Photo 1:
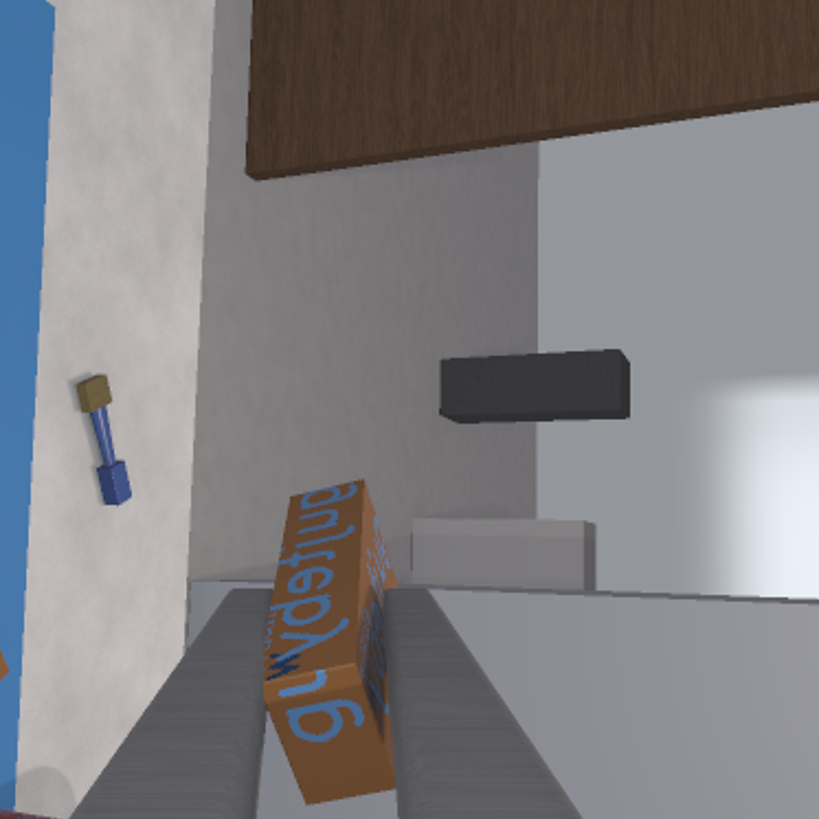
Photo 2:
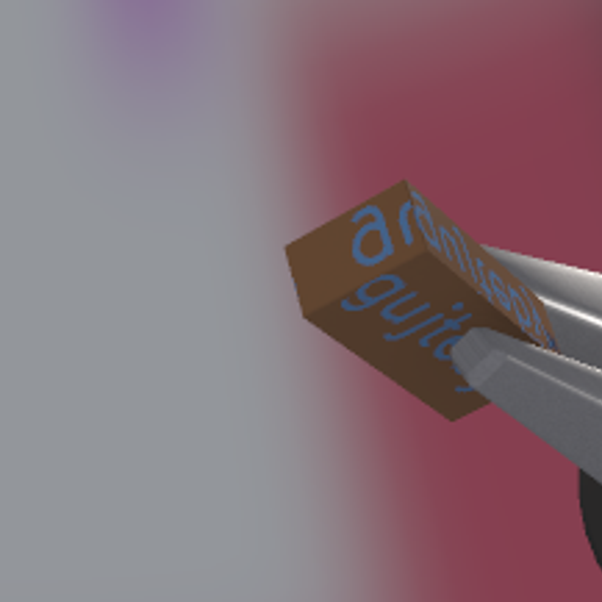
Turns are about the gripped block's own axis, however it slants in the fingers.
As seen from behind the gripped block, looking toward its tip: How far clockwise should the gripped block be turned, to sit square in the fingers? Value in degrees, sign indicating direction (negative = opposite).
+16
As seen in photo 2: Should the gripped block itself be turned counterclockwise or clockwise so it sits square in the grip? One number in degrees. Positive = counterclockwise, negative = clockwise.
+16
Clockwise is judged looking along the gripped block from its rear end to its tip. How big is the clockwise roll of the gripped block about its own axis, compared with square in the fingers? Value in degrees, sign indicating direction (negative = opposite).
-16
